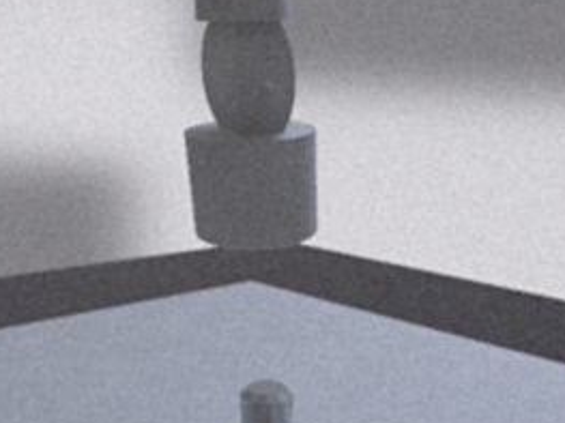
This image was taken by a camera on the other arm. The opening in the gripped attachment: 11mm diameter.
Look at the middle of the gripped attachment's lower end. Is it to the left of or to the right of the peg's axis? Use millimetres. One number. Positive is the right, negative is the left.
-1.7
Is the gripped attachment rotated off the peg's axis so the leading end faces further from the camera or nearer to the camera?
further
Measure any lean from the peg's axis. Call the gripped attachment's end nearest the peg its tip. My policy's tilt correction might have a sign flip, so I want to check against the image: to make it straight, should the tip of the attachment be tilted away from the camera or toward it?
The tip should be tilted toward the camera.
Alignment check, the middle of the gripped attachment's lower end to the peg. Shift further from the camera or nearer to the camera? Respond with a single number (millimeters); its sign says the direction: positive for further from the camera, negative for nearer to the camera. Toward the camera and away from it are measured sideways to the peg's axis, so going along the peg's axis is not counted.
-0.5
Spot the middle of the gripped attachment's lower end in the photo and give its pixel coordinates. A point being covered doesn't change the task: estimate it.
x=256, y=231
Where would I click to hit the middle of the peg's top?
x=266, y=387
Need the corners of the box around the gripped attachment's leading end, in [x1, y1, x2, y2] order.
[195, 214, 317, 250]
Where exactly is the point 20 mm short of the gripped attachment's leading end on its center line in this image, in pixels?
x=248, y=99
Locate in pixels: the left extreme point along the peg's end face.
x=246, y=386
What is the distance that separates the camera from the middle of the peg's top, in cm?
14.3 cm
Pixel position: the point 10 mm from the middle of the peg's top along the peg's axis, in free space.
x=266, y=336
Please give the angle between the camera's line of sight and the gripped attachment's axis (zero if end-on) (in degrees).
75°
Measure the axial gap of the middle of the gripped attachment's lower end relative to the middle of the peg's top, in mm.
28.2 mm
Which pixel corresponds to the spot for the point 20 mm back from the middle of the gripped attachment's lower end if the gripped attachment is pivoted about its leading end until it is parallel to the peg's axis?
x=256, y=98
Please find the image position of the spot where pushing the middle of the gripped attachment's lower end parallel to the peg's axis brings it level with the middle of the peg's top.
x=257, y=386
